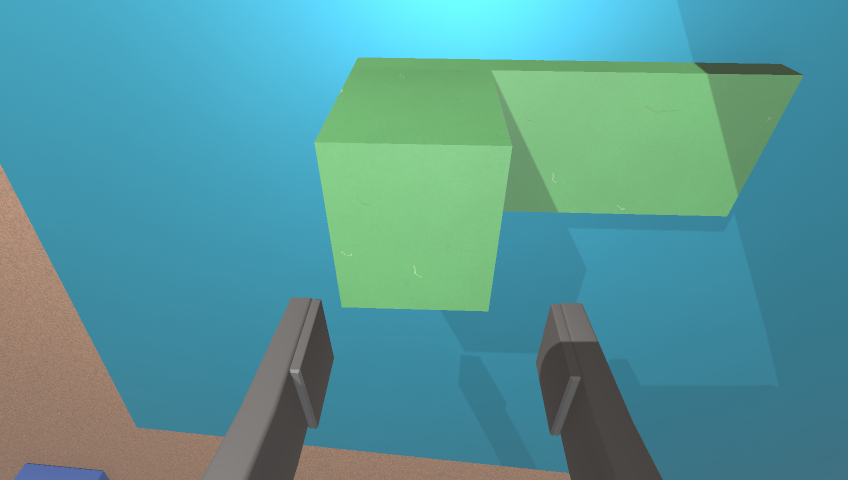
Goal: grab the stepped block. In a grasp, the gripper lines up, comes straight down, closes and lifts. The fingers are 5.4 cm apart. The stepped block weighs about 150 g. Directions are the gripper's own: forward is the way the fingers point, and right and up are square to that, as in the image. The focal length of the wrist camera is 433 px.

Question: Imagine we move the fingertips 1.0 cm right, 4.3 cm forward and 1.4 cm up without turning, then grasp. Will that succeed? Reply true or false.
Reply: false

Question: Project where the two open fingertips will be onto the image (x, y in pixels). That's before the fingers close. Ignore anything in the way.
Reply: (382, 192) and (556, 194)

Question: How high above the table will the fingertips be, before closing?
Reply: 2.6 cm

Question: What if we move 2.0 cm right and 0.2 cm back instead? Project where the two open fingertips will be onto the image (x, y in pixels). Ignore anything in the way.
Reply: (406, 338) and (625, 343)

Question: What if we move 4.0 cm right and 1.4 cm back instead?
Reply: (492, 381) and (734, 387)

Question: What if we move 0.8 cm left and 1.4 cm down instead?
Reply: (305, 361) and (503, 366)

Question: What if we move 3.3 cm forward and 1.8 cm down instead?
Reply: (355, 287) and (515, 290)

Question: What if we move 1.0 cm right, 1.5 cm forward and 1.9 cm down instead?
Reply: (379, 332) and (556, 336)

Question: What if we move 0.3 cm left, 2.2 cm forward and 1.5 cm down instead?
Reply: (340, 306) and (511, 309)

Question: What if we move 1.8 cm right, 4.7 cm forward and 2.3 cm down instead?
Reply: (410, 271) and (557, 274)

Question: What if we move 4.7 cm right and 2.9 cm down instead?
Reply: (503, 397) and (690, 402)
